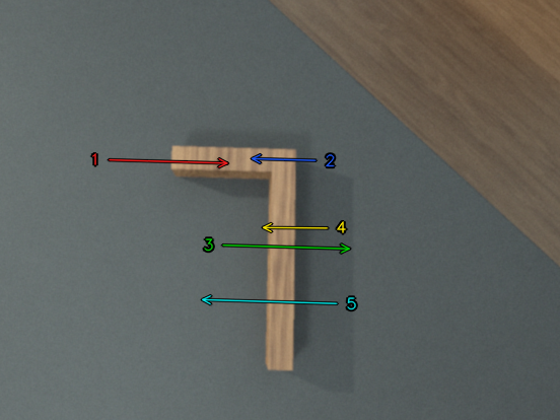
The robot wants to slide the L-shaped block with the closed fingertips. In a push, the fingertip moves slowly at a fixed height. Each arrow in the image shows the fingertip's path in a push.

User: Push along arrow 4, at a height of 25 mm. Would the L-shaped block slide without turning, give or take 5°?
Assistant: Yes.

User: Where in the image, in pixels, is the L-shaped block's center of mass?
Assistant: (261, 226)

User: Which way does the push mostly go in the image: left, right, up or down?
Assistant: left

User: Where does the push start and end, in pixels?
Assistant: From (327, 228) to (263, 227)
